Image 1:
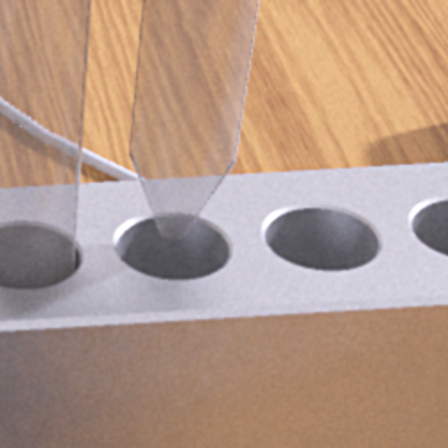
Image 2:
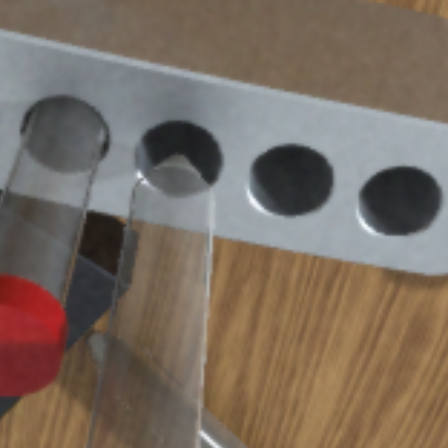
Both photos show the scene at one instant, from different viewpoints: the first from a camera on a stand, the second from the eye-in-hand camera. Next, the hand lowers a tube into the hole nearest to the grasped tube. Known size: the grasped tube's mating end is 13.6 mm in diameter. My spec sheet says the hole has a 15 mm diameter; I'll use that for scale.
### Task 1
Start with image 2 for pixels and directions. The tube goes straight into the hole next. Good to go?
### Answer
Yes. It's lined up and straight, so push it straight in.
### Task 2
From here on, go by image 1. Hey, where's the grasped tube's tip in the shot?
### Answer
[172, 232]
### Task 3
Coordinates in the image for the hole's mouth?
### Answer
[173, 245]
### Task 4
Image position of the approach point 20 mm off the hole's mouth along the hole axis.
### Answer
[188, 113]
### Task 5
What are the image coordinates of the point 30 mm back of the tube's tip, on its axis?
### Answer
[197, 24]
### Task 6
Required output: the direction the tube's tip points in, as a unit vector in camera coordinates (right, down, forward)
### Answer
[0.03, 0.74, 0.67]
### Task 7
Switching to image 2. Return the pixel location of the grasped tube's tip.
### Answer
[177, 162]
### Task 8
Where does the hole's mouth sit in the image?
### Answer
[178, 159]
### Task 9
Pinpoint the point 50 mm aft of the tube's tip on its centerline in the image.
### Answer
[154, 353]
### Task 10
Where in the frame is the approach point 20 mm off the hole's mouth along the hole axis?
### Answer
[170, 224]
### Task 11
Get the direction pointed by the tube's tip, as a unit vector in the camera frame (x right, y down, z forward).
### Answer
[0.03, -0.35, 0.94]
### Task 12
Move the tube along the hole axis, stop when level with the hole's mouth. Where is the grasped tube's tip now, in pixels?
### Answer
[178, 157]
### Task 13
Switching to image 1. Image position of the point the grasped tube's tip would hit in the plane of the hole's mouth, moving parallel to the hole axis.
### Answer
[171, 243]
